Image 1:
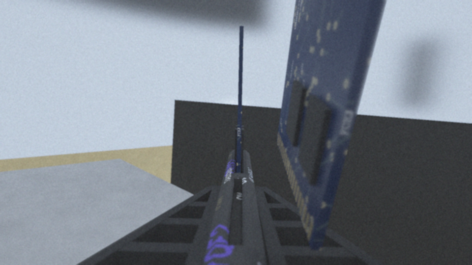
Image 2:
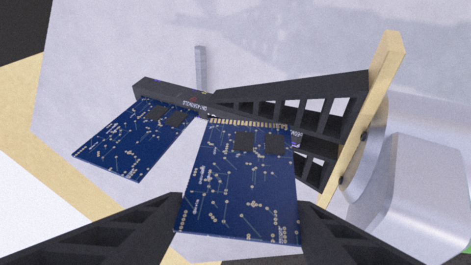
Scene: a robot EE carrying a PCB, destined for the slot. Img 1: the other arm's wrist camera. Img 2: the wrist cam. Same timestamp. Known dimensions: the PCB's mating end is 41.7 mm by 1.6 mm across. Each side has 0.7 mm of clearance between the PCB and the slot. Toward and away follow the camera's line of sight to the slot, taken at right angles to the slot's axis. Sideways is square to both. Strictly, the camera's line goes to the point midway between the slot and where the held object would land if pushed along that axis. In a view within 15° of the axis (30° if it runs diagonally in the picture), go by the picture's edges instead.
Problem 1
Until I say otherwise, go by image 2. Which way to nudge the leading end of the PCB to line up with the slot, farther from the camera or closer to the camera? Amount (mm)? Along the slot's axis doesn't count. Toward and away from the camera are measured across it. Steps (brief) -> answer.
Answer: Image 2: leading end at (248, 122), slot at (239, 125)
Image 1: leading end at (291, 178), slot at (237, 199)
Let g be the gap along the axis, d the offset away from image 2's camera, and s the offset to the right in image 2
s ≈ 3.4 mm
In image 2 it looks -4.2 mm out along the axis: 0.71 g + 0.7 d - 0.01 s = -4.2
In image 1 it looks 12.9 mm across the axis (right is positive): -0.93 d - 0.36 s = 12.9
Solving: g = 9.1 mm, d = -15.2 mm
Answer: 15.2 mm farther

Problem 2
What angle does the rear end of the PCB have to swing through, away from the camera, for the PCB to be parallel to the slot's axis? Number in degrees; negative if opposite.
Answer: 8

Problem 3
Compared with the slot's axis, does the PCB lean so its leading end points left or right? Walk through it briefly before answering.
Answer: Leading end at (248, 122)
50 mm back along its center line: (239, 206)
If it were straight, that would be at (203, 201)
The difference has a component of 33.0 px right
At about 2.72 px/mm, that's 33.0 / 2.72 = 12.1 mm
Its rear end leans asin(12.1 / 50) = 14° that way, so its leading end points left
Answer: left

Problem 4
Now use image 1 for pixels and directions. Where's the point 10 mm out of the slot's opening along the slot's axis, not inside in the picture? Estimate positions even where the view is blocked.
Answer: (237, 164)

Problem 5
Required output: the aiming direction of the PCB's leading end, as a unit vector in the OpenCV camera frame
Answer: [-0.06, 0.92, 0.38]

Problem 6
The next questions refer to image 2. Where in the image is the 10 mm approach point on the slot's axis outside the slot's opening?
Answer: (232, 136)

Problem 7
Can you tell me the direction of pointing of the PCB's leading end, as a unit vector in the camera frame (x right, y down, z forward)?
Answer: [0.11, -0.64, 0.76]

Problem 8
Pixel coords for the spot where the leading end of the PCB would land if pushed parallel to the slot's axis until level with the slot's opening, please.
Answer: (254, 112)

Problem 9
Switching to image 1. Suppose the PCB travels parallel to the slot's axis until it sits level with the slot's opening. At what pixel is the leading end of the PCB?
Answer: (289, 214)

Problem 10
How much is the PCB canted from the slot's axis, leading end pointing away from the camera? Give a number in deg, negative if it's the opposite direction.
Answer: 16
